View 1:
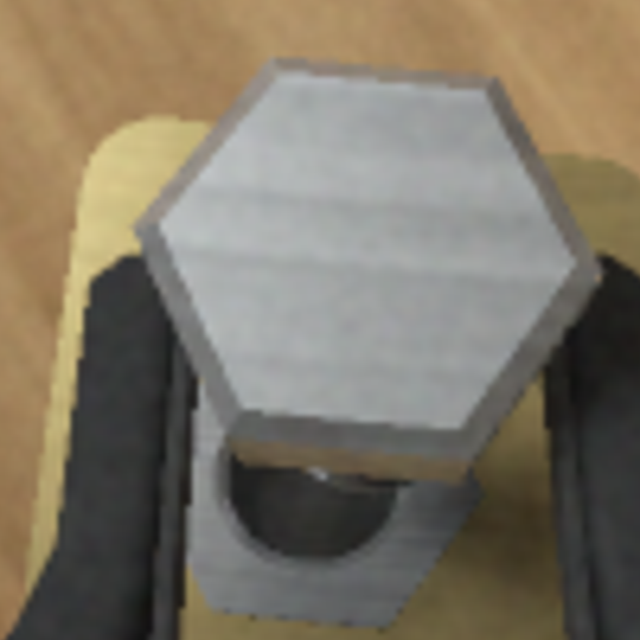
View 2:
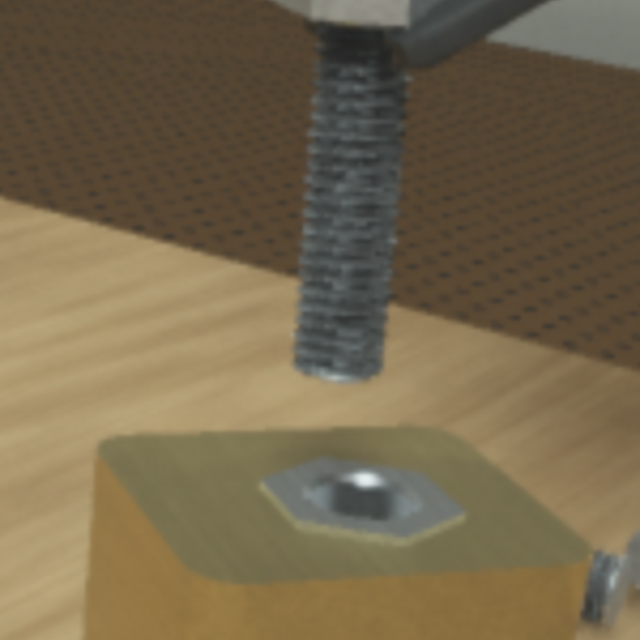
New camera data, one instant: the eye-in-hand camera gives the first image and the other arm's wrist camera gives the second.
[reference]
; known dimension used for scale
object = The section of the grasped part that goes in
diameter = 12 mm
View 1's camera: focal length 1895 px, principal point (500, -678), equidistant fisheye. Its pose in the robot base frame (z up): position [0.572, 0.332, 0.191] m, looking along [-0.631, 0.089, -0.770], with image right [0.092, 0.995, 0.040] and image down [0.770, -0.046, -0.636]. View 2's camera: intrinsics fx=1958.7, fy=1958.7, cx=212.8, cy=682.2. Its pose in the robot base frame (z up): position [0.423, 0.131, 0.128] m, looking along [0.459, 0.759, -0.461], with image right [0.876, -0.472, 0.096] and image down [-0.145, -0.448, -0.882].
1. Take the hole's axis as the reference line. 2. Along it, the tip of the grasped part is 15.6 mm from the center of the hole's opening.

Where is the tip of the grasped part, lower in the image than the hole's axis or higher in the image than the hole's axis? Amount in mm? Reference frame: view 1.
Higher, 3.6 mm

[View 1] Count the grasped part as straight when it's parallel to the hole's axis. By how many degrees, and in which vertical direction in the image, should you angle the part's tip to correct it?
2° up

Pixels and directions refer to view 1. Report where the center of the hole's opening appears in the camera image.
(311, 479)

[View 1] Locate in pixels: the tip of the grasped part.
(368, 417)

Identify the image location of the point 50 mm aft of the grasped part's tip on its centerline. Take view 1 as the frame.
(366, 267)

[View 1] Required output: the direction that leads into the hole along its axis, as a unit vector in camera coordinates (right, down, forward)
[-0.04, 0.64, 0.77]

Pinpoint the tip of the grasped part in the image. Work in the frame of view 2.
(336, 369)

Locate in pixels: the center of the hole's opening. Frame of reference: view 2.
(362, 495)

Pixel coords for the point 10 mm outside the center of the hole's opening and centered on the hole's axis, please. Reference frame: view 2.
(373, 422)

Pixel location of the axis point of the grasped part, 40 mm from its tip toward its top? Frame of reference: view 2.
(365, 41)

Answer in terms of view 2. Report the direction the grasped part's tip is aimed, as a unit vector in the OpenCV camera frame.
[-0.05, 0.89, 0.46]

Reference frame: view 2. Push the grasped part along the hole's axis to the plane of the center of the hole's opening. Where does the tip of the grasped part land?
(321, 483)

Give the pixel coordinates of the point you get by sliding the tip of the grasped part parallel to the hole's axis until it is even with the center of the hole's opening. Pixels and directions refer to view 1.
(373, 438)

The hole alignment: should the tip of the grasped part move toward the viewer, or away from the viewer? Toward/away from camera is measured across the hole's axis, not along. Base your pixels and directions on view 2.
Toward
